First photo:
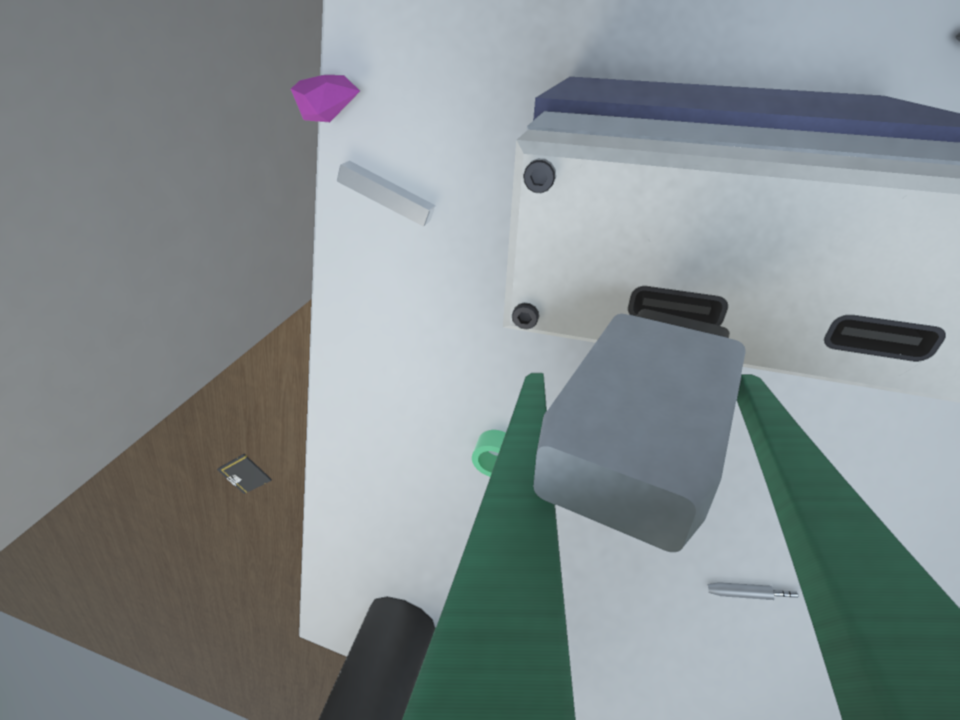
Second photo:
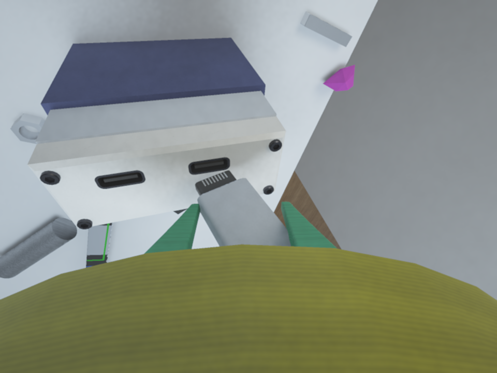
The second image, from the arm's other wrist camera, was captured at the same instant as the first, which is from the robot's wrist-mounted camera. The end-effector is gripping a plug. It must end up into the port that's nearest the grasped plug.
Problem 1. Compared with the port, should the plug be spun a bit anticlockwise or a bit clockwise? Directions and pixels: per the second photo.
clockwise
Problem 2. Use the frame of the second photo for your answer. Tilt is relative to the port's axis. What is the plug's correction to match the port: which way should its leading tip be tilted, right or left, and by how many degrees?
Right, 14 degrees
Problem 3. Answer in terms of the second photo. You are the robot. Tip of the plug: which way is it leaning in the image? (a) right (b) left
b
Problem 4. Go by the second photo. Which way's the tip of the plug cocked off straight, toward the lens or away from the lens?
Toward
